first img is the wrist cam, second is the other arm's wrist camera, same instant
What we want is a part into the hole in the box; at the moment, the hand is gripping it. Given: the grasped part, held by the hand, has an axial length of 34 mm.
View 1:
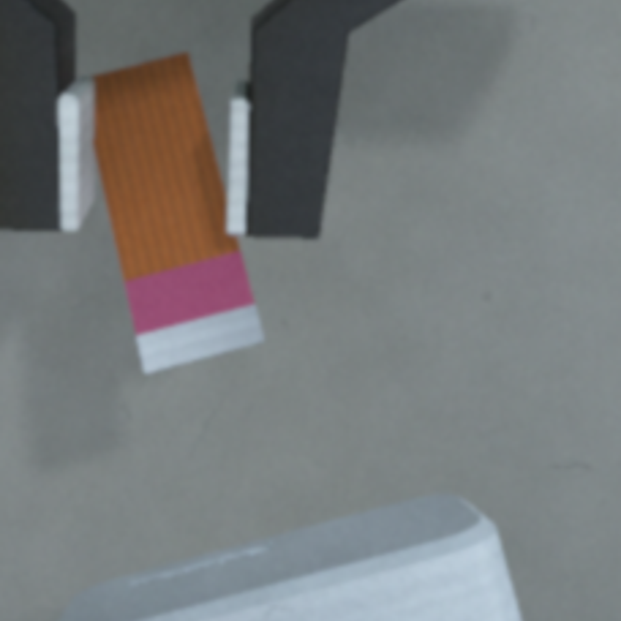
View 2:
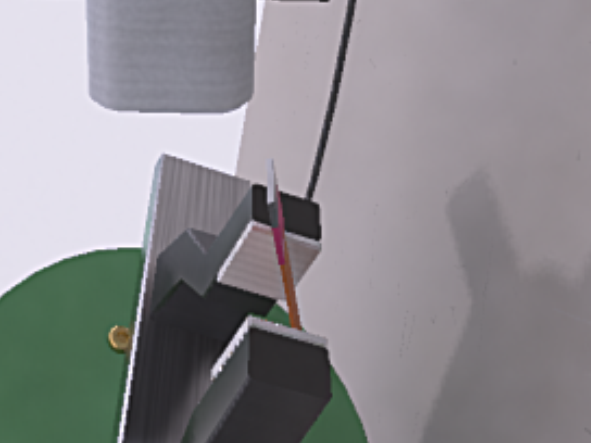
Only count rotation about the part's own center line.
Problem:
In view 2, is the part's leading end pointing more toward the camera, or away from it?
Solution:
toward
